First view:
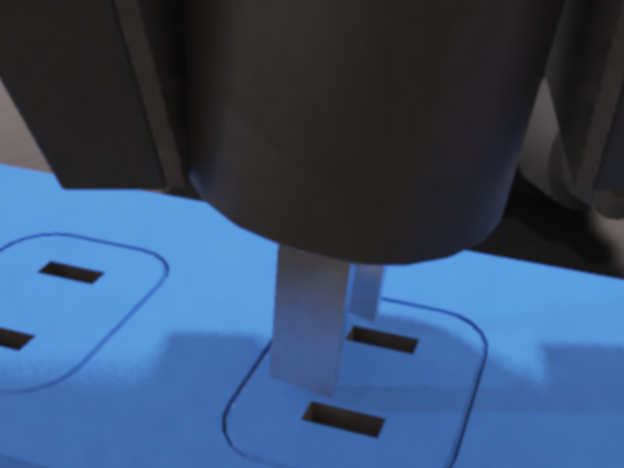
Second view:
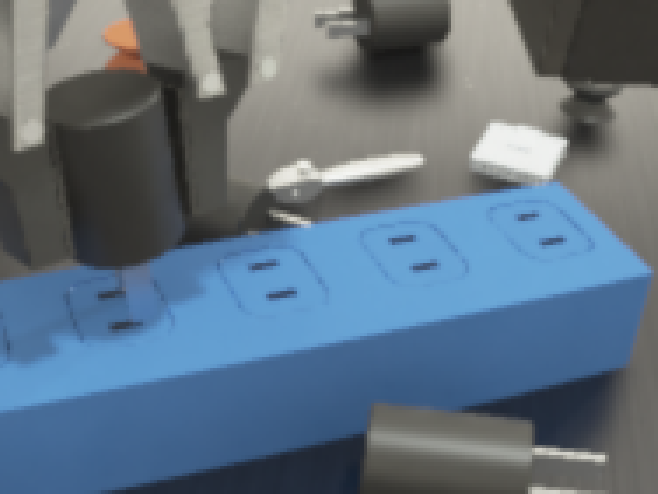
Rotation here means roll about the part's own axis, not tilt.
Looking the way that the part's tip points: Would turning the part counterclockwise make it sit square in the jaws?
Yes

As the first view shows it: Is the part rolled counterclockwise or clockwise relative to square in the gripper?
Clockwise
